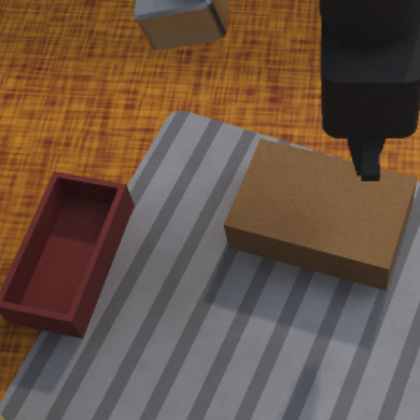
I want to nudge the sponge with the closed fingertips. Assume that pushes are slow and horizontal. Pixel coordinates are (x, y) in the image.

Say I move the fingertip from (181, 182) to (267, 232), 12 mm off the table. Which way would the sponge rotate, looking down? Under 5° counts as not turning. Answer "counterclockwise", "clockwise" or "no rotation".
counterclockwise
